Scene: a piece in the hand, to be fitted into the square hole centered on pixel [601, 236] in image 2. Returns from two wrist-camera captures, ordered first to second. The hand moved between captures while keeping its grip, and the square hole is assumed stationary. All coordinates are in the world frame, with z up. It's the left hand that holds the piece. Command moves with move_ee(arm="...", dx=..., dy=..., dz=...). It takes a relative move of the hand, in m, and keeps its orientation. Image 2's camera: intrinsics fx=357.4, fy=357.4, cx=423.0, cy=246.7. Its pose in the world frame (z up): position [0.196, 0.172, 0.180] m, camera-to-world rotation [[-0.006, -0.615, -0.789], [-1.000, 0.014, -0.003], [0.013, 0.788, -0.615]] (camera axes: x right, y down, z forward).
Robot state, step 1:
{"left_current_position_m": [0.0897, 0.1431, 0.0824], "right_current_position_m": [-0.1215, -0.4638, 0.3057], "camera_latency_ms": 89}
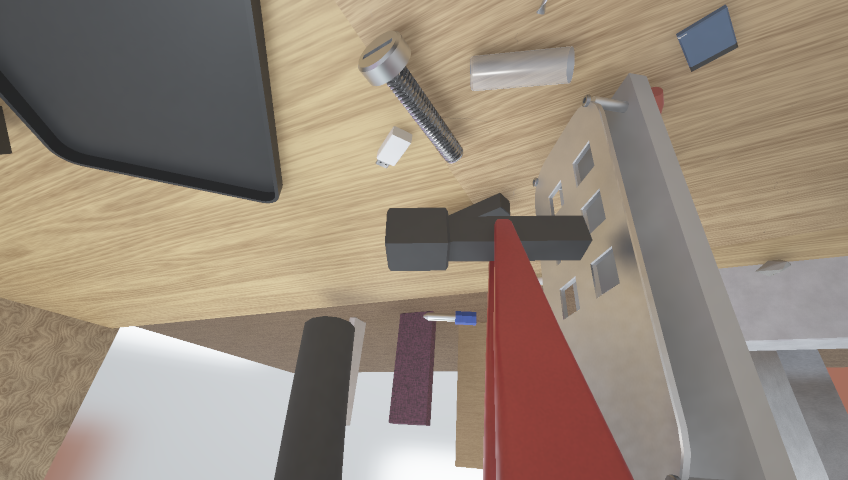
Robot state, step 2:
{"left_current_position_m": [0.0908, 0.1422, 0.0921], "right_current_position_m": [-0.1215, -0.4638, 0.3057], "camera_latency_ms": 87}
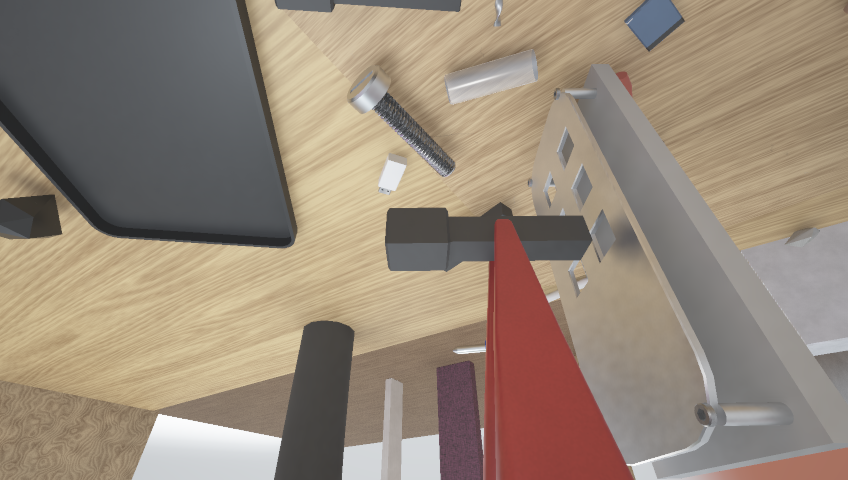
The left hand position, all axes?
[0.0908, 0.1422, 0.0921]

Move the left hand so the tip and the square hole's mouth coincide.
move_ee(arm="left", dx=0.0005, dy=-0.0068, dz=-0.0002)

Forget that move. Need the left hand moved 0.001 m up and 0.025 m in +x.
move_ee(arm="left", dx=0.0250, dy=0.0000, dz=0.0010)
